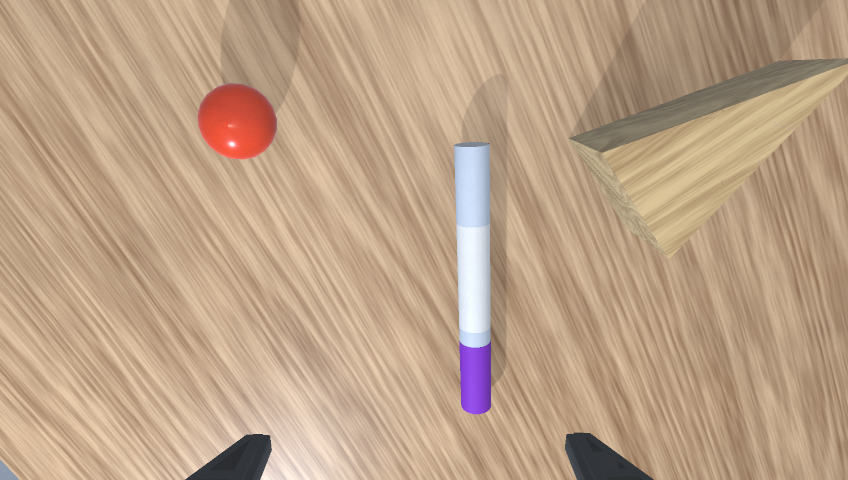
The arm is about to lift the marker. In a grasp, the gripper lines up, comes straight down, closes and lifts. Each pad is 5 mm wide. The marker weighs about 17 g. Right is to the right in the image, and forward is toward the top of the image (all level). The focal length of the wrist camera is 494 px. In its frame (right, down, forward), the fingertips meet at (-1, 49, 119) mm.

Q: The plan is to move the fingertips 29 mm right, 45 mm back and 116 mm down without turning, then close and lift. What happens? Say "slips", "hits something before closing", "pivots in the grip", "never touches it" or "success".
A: never touches it

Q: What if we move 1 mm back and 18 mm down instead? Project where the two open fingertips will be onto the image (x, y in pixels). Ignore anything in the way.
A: (288, 398) and (545, 398)

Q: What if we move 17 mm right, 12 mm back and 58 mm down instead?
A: (367, 355) and (563, 354)

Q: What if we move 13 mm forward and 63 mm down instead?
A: (318, 286) and (518, 285)

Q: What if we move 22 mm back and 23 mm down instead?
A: (300, 447) and (537, 446)

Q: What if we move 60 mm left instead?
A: (20, 443) and (316, 442)

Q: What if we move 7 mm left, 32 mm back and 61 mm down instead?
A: (306, 399) and (493, 398)

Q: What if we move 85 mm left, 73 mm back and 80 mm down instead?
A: (144, 451) and (306, 450)

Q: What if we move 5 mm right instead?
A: (290, 441) and (583, 440)
